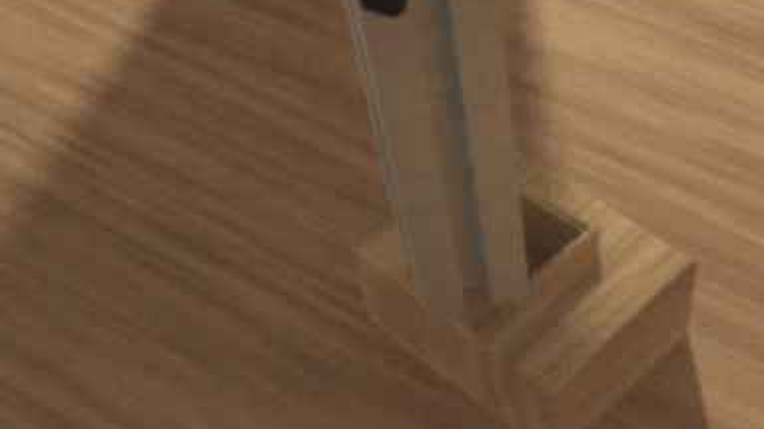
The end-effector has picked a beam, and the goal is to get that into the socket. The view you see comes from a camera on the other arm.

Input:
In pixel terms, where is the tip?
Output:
[465, 272]
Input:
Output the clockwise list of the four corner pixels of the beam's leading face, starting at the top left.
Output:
[402, 251], [498, 225], [529, 293], [428, 323]
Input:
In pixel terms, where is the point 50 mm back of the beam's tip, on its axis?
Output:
[429, 63]
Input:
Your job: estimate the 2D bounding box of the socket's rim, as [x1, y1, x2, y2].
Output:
[437, 181, 582, 286]
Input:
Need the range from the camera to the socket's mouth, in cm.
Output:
21.7 cm
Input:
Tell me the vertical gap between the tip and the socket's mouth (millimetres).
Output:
2.2 mm
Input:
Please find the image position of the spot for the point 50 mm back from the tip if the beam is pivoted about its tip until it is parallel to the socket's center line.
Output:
[443, 64]
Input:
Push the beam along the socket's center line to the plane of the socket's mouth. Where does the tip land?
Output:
[465, 279]
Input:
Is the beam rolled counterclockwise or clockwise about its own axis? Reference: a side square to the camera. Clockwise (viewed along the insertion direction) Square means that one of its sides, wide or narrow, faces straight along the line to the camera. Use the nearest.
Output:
Counterclockwise
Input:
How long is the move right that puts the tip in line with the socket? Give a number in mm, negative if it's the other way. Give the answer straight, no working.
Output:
9.7
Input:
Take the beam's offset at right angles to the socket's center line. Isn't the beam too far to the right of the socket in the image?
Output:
No
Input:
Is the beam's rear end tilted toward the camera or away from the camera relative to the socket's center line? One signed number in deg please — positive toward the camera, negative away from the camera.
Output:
-1
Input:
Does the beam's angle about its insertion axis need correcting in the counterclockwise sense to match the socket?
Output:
Yes.
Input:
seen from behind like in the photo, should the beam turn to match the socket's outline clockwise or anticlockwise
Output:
anticlockwise
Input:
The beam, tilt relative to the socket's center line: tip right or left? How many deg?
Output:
Right, 2°
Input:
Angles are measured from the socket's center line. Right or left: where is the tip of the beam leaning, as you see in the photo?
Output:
right
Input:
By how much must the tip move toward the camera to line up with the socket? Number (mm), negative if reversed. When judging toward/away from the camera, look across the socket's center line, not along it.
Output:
-12.3
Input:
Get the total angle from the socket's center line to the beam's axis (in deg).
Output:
3°
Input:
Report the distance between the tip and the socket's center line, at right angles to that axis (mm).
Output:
15.7 mm
